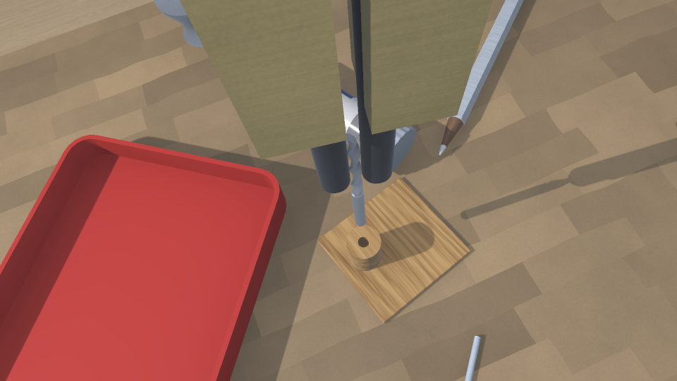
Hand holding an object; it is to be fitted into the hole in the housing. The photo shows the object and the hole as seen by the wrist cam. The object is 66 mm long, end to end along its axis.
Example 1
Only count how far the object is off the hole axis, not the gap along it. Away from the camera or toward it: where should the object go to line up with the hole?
Toward it

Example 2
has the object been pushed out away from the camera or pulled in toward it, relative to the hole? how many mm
pushed out away from the camera, 3.5 mm
